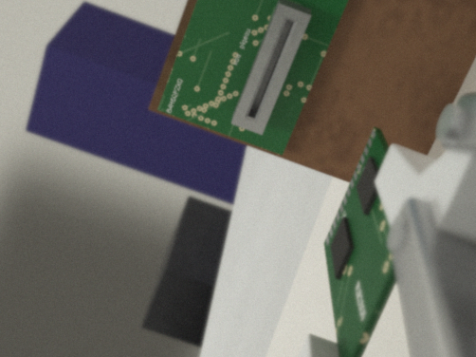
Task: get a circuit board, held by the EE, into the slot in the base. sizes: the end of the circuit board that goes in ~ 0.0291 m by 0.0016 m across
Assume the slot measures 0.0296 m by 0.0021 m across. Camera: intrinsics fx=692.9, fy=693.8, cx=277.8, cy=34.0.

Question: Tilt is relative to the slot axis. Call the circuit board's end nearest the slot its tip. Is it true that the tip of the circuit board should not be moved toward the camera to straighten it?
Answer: No
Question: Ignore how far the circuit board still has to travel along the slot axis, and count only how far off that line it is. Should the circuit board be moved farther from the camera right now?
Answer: No
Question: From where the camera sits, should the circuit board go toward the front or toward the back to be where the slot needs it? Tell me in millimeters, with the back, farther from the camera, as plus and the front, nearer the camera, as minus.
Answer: -14.2 mm
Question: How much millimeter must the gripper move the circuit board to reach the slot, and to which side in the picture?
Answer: 18.3 mm to the left
